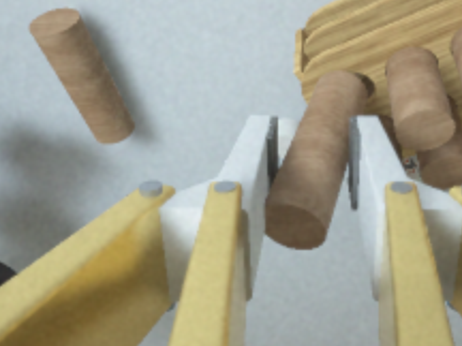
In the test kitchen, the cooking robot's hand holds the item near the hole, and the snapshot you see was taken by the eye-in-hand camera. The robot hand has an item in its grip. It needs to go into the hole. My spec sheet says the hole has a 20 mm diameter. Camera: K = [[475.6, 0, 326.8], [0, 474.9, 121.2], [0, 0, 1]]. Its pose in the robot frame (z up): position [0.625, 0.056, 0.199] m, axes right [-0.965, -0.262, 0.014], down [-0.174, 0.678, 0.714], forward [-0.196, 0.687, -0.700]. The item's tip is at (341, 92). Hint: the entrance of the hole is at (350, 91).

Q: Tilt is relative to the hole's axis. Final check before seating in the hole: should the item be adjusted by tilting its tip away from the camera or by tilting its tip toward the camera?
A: It should be adjusted by tilting its tip 7° toward the camera.

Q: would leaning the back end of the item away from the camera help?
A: yes

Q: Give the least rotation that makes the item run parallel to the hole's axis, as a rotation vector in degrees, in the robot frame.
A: [-2, -15, 0]

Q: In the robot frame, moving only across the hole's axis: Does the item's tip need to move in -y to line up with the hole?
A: no

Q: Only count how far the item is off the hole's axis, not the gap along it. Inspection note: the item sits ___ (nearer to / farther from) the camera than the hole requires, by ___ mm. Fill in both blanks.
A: Nearer to, 6.6 mm

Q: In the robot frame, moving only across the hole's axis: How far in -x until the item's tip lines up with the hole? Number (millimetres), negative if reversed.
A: 5.3

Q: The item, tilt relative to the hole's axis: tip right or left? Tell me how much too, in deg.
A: 14° right

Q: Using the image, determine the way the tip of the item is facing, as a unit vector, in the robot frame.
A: [-0.26, 0.03, -0.96]

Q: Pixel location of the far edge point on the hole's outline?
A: (351, 110)

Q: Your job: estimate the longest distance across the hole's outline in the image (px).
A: 52

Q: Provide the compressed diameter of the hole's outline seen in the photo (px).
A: 38

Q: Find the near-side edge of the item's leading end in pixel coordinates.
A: (340, 70)

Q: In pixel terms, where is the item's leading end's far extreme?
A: (342, 113)

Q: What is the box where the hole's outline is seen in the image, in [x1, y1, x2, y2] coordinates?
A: [324, 72, 375, 110]

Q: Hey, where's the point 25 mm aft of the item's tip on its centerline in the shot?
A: (325, 136)

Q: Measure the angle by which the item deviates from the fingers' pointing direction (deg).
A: 25

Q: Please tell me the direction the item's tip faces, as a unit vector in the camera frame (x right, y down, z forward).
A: [0.23, -0.62, 0.74]

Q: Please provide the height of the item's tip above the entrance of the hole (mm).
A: 7.5

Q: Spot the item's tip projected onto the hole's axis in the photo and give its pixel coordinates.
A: (351, 105)

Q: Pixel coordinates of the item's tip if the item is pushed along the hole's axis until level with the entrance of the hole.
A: (340, 79)

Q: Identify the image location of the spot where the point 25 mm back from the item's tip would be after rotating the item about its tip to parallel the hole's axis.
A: (344, 143)
